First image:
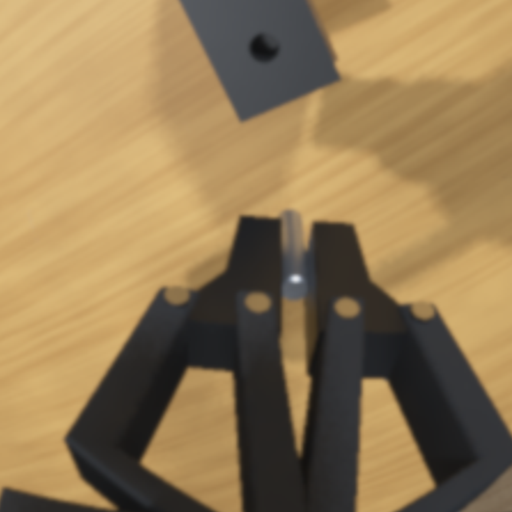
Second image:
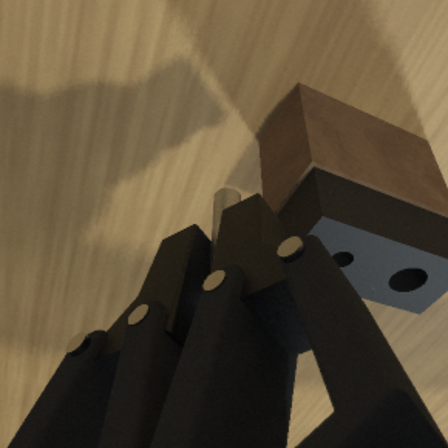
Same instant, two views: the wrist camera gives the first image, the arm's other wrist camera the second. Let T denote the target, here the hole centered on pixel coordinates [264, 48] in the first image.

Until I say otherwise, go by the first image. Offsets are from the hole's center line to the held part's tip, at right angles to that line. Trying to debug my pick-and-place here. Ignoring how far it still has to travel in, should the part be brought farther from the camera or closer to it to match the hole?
Closer
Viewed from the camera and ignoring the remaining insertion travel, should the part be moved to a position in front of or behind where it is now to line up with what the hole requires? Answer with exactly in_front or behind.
in_front
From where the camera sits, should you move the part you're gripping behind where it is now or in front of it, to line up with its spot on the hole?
In front
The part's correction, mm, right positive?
-4.3 mm
